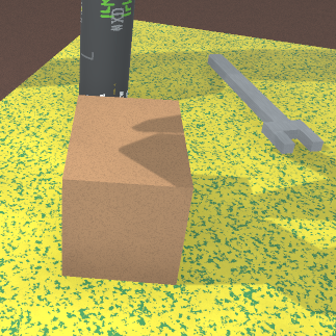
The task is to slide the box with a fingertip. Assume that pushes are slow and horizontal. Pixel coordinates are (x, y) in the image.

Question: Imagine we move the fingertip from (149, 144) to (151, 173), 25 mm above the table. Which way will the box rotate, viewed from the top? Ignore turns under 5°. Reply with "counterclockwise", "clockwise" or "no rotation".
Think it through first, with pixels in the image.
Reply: In the image, it goes mostly down.
The center of mass is at (123, 183). Projected to the push's height, it's at (122, 199).
The push's line passes right of the center of mass.
Pushing down, right of the center of mass, turns it clockwise.
Answer: clockwise
